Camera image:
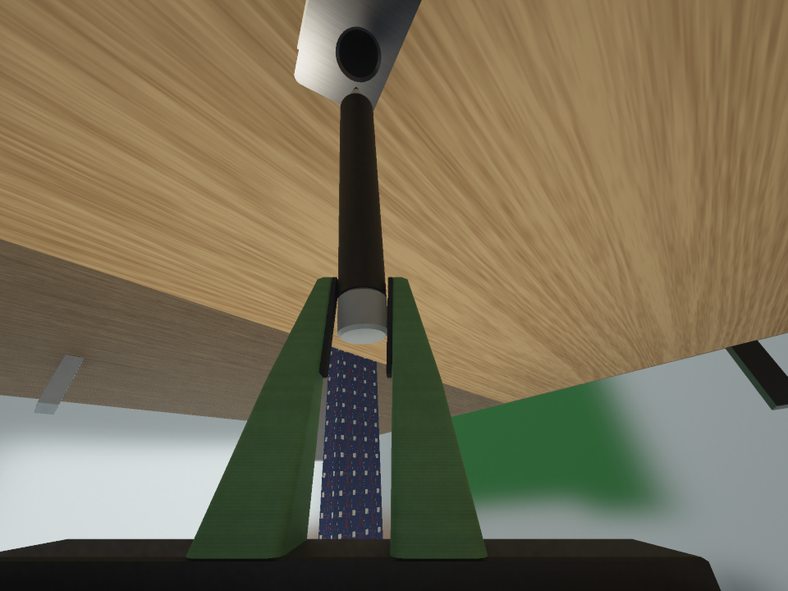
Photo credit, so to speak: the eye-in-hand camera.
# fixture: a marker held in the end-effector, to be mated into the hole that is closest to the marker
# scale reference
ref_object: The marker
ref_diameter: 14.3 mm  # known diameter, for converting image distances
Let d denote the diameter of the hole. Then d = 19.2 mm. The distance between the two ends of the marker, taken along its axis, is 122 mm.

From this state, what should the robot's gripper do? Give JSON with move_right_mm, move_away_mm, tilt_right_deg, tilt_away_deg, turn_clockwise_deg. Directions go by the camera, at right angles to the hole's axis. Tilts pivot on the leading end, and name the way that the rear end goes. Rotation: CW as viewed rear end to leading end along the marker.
{"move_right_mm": 0.1, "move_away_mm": -4.0, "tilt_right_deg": -3, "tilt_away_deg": -2, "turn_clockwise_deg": 0}
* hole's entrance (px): (358, 56)
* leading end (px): (356, 88)
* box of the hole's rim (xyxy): [338, 31, 378, 78]
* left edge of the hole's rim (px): (338, 51)
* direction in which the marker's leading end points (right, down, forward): [-0.08, -0.89, 0.45]
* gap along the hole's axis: 22 mm
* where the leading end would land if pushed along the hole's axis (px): (357, 65)
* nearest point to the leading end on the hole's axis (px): (357, 79)
